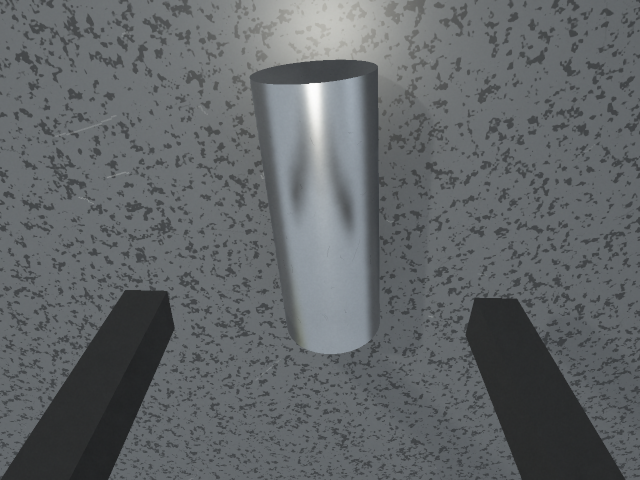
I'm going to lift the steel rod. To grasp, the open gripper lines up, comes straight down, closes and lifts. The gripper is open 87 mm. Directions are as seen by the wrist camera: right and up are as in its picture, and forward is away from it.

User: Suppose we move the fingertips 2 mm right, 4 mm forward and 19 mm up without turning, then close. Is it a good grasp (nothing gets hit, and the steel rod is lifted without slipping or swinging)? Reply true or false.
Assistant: false

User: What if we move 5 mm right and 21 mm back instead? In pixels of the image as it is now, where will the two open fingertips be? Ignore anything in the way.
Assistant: (164, 322) and (521, 330)

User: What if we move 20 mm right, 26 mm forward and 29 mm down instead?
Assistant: (254, 379) and (501, 385)
